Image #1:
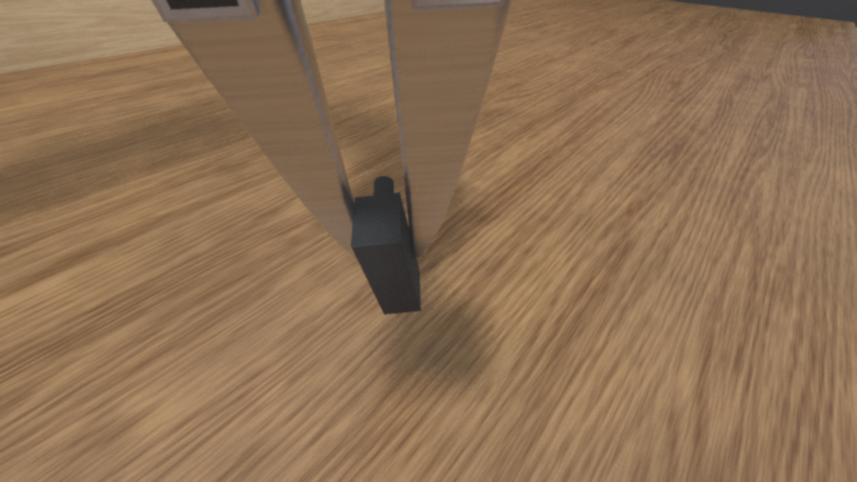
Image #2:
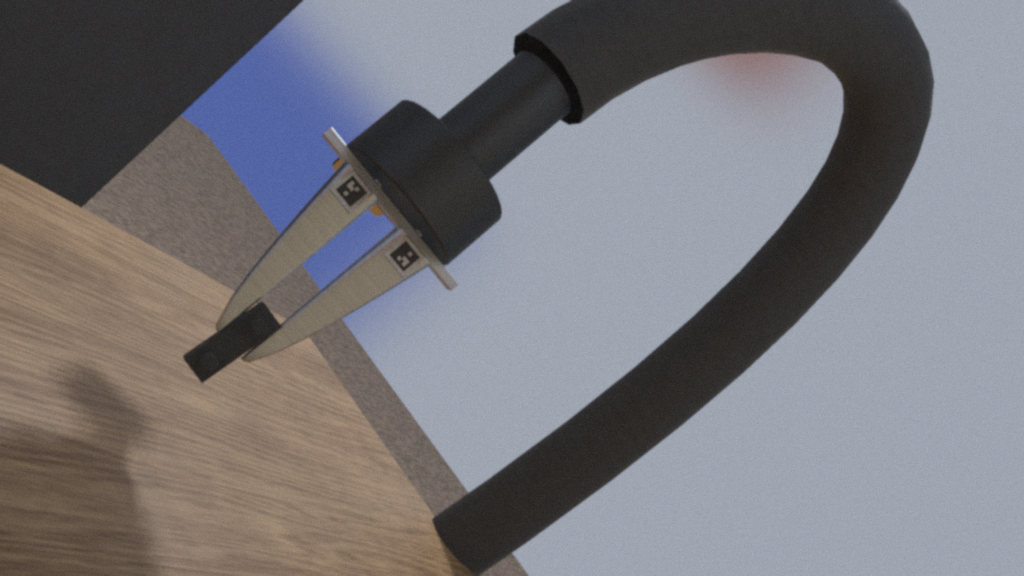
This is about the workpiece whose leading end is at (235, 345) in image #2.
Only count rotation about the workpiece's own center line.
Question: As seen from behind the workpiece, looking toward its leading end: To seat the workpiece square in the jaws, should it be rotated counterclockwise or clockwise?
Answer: Clockwise

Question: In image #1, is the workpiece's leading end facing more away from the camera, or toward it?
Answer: Away

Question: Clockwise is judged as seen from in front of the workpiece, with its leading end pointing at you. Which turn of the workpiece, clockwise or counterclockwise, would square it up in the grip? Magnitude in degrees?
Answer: Counterclockwise, 5°
